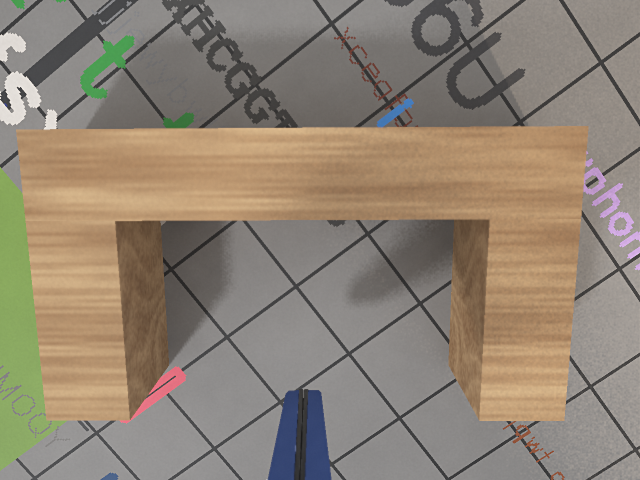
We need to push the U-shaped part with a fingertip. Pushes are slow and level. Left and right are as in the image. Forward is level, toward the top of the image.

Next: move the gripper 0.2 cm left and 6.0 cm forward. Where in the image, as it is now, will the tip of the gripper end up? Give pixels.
(294, 130)

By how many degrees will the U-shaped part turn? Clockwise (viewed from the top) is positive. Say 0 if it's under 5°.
0

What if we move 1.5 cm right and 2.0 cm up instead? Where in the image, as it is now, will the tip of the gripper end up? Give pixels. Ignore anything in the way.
(378, 444)
